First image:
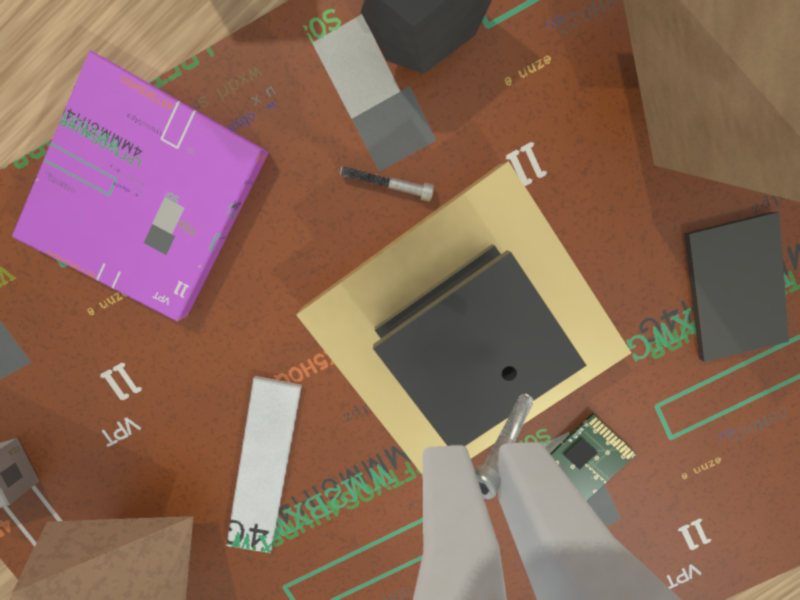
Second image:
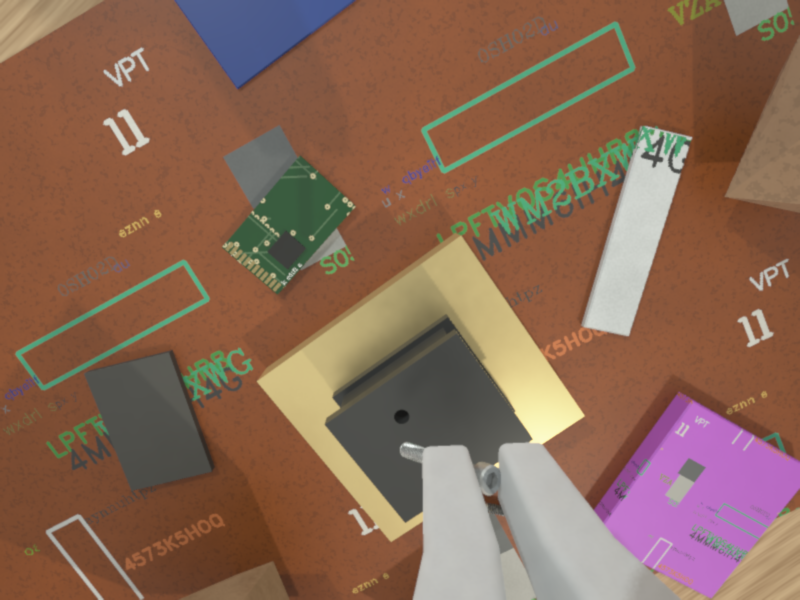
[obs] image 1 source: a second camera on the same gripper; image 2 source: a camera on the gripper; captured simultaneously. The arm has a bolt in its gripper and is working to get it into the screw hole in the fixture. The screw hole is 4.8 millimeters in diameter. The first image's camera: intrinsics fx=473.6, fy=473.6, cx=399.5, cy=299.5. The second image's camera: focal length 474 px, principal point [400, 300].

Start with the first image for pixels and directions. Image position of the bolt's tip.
[526, 400]

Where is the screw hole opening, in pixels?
[509, 373]

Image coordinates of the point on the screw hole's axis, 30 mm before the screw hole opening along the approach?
[540, 417]

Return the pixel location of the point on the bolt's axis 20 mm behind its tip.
[501, 448]

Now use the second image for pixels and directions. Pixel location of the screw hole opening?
[401, 416]

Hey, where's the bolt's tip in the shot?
[405, 449]

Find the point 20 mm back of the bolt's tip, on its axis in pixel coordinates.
[452, 466]

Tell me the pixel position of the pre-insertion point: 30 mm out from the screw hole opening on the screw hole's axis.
[405, 470]

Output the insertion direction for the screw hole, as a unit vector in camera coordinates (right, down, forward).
[-0.03, -0.20, 0.98]

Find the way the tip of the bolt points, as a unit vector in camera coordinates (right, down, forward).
[-0.54, 0.07, 0.84]

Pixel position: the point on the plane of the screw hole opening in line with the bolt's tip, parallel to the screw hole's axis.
[403, 416]

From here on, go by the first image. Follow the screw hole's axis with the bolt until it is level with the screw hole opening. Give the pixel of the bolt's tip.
[507, 373]

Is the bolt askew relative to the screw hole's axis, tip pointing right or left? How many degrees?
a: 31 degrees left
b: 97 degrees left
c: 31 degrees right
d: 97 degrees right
c

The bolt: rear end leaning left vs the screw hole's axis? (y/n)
Yes

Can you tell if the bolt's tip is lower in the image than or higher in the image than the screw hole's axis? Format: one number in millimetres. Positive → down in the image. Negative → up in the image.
0.0

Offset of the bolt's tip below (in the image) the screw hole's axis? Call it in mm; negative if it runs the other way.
0.0

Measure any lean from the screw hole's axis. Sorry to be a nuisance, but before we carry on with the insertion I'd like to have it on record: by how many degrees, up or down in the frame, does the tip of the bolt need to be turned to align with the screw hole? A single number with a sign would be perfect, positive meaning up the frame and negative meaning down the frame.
-14°

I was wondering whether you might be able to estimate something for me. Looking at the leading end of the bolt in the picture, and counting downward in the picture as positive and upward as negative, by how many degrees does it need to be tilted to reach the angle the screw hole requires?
+14°

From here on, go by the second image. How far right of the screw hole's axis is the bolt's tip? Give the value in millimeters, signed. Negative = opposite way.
0.5
